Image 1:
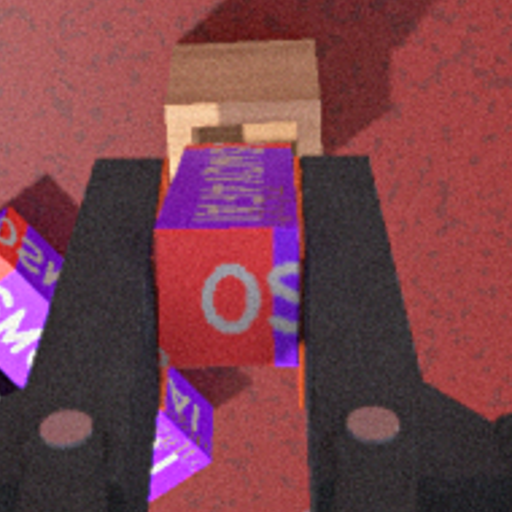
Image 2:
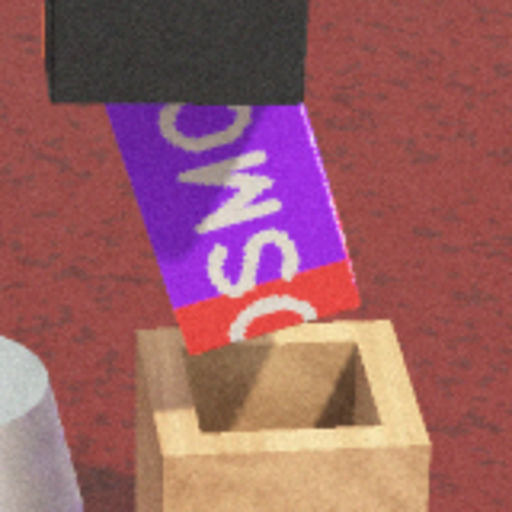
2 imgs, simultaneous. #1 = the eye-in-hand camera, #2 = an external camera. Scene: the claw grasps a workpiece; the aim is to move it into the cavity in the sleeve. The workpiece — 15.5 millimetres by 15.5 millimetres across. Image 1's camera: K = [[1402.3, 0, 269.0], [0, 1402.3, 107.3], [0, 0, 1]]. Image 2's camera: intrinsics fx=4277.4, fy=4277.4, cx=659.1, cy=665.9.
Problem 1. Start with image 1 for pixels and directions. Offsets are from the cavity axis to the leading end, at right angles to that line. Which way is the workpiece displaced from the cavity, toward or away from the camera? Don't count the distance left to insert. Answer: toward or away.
toward

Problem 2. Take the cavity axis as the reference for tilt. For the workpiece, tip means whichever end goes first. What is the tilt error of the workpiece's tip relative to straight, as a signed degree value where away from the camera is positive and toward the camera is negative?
+17°

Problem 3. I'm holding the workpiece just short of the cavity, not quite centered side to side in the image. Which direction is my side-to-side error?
Leftward.
